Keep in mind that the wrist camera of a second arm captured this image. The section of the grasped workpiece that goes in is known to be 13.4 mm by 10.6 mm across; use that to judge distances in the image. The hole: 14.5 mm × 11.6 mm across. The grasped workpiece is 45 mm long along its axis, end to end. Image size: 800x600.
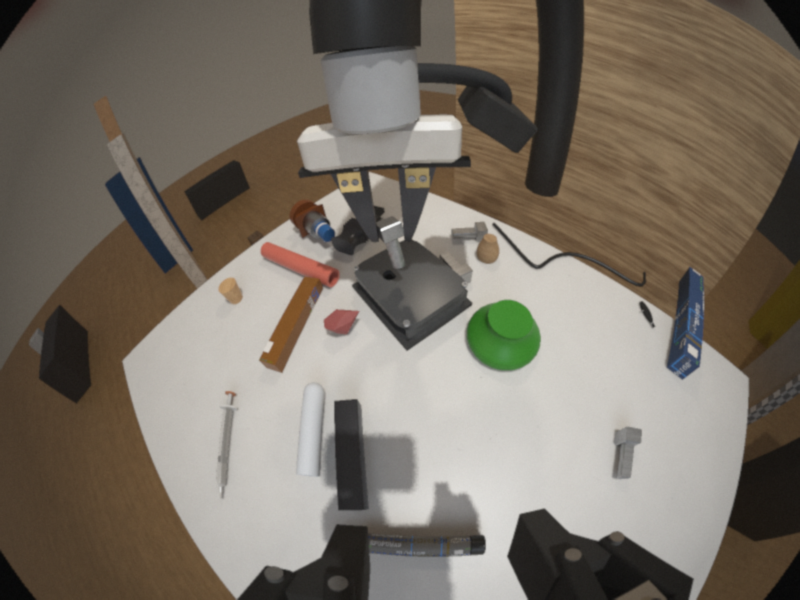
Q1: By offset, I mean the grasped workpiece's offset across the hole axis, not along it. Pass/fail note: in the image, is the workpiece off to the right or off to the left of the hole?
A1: Off to the right
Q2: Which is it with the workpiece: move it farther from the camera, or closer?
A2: Move it farther from the camera, 10.4 mm.
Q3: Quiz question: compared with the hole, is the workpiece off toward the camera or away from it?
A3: Toward it
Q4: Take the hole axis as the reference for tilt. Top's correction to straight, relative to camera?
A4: 12° toward the camera.
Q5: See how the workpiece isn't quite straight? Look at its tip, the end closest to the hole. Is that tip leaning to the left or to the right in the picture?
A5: Right
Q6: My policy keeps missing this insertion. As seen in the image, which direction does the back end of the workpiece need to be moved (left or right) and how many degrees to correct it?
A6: Right, 8 degrees
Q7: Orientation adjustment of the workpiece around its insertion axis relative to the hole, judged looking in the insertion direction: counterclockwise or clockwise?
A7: counterclockwise
